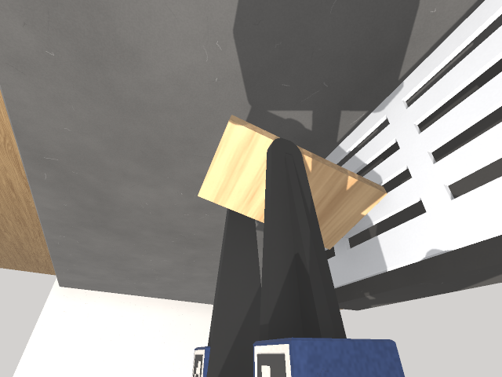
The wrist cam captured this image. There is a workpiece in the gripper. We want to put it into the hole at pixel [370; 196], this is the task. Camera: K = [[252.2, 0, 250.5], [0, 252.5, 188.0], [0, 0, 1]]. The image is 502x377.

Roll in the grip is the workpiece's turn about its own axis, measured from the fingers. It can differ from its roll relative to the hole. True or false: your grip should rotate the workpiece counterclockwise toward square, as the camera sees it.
False
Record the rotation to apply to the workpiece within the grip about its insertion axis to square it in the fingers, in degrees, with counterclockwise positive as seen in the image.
-16°
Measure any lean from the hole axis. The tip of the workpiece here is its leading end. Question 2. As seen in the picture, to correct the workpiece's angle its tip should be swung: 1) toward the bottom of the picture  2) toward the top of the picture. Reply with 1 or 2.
2
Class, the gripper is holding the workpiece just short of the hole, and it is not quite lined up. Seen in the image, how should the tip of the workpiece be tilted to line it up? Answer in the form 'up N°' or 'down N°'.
up 9°
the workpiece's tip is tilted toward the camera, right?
yes
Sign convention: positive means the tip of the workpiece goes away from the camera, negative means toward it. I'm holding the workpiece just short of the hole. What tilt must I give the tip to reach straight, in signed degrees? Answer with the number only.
8
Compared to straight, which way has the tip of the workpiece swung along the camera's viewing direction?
Toward the camera
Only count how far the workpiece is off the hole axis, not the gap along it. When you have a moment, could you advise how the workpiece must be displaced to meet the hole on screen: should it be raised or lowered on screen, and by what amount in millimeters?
Raised, 13 mm
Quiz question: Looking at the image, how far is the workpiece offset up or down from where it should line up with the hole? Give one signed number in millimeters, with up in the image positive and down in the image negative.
-13 mm
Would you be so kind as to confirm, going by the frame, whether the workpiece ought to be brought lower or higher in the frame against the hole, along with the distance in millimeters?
Higher, 13 mm
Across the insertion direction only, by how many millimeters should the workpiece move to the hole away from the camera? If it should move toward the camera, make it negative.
-3 mm
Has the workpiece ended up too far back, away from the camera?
Yes
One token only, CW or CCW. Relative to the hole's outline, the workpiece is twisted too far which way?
CCW
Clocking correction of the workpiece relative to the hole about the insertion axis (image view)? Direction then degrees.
CW 16 deg
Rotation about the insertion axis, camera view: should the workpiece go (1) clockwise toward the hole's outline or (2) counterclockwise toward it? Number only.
1
